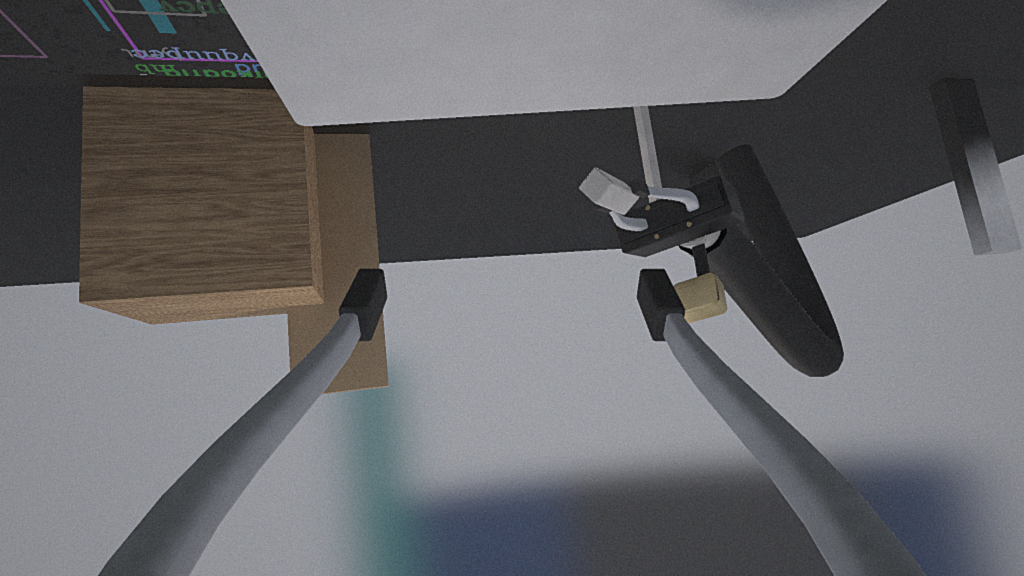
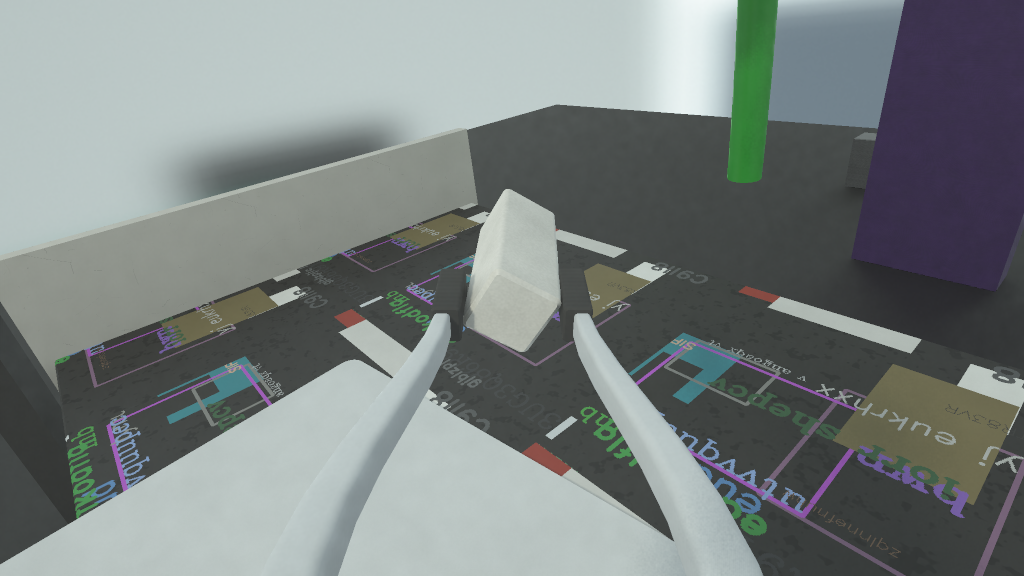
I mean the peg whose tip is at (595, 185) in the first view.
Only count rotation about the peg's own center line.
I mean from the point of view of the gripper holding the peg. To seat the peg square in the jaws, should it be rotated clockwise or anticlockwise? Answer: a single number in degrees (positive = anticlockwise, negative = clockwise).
30
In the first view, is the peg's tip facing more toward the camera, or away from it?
toward
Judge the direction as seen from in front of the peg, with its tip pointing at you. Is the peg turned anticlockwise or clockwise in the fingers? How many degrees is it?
30 deg anticlockwise
